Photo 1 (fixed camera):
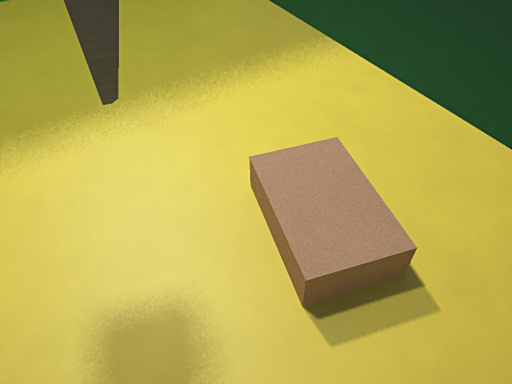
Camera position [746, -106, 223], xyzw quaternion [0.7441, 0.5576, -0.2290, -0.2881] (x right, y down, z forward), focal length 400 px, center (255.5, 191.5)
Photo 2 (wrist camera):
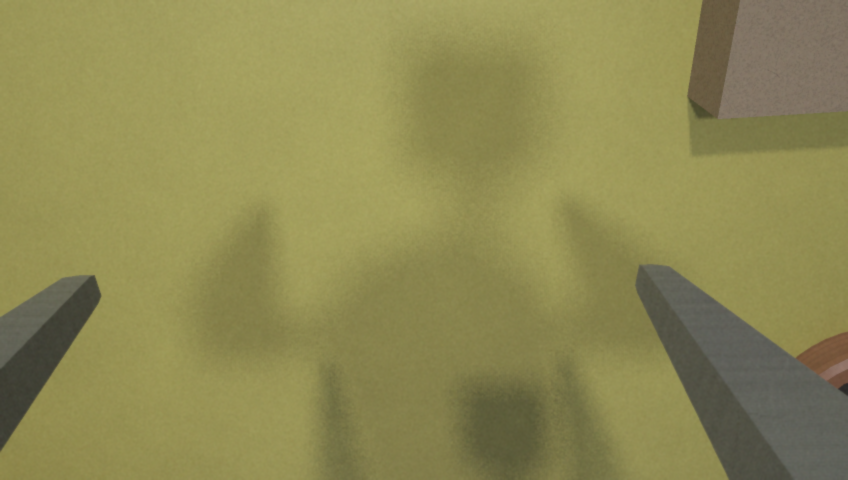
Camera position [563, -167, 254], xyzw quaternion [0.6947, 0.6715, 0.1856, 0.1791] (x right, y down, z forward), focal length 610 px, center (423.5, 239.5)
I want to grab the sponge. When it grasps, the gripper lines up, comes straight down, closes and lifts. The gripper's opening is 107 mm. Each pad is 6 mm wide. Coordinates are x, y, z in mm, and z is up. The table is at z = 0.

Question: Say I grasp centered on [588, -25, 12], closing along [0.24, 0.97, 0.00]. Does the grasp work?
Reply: Yes
